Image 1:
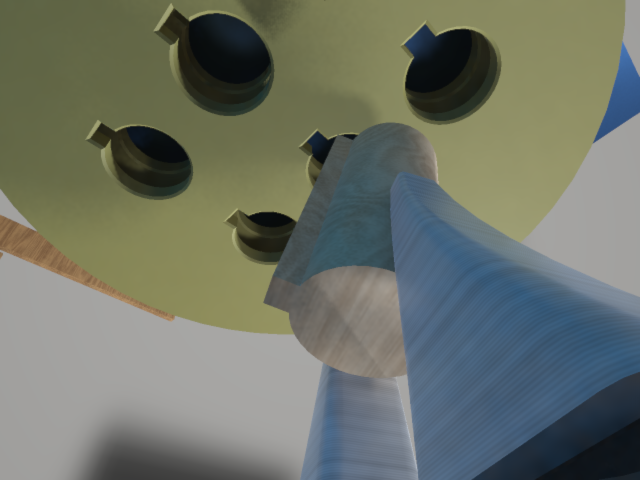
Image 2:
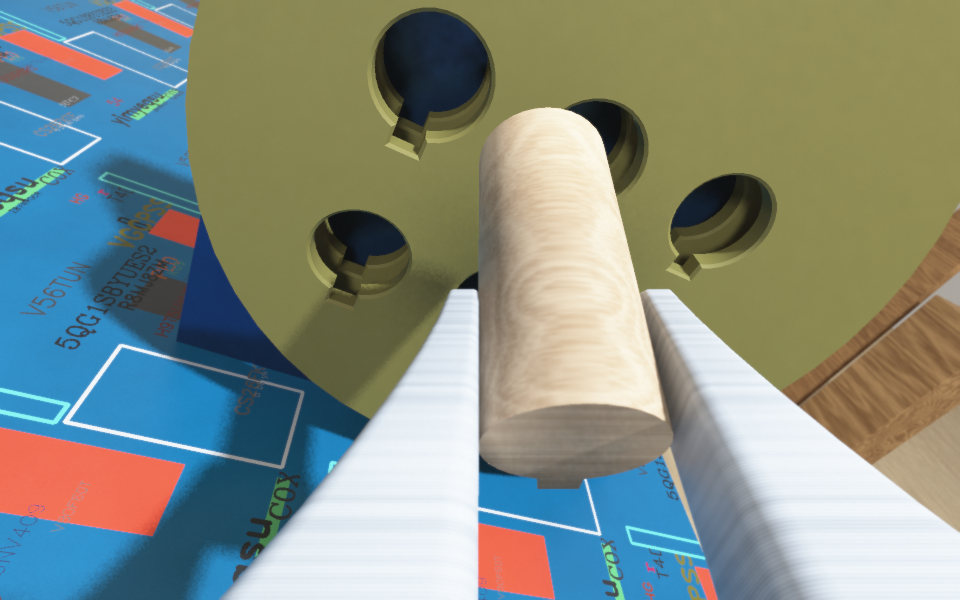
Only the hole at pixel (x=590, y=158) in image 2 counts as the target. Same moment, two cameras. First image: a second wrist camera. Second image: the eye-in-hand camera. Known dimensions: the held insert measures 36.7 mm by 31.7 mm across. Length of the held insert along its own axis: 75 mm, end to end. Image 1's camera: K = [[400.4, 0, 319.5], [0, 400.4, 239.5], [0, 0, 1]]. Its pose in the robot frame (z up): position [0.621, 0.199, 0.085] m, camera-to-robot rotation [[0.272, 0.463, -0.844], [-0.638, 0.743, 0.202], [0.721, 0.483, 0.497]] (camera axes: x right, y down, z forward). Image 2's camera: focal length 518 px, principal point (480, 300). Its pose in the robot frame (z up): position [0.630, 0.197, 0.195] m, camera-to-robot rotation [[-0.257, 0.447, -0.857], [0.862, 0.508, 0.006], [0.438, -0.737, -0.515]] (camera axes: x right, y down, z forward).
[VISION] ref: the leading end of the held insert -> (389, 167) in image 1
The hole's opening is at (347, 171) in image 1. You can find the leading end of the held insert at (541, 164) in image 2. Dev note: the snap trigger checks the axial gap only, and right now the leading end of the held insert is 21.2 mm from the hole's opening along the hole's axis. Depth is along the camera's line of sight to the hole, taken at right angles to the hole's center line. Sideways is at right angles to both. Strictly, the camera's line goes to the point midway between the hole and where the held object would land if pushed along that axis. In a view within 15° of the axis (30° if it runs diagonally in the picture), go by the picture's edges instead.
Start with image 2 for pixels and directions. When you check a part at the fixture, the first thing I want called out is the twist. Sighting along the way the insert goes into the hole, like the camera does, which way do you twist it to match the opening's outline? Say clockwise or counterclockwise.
clockwise

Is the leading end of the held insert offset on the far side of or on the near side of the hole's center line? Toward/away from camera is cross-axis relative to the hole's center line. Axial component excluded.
Near side

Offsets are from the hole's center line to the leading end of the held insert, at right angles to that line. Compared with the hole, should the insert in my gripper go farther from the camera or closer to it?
It should go farther from the camera.

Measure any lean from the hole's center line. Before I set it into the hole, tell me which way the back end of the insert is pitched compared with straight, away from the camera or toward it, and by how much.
Away from the camera by 13.4°

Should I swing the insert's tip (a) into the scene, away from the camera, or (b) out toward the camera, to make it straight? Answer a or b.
a

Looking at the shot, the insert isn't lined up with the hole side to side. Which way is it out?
Left

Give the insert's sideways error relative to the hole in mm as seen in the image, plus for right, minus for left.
-12.4 mm

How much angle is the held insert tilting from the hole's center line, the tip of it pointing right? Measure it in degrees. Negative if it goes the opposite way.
9.3

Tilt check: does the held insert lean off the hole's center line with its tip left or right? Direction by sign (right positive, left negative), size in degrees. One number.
9.3
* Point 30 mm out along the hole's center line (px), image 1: (356, 217)
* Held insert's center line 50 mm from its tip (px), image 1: (376, 253)
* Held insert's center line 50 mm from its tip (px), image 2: (559, 325)
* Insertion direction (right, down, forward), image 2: [-0.03, -0.59, 0.81]
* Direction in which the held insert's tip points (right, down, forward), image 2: [0.00, -0.79, 0.62]
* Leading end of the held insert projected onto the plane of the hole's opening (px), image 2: (531, 136)
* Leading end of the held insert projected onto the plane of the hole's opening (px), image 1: (379, 137)
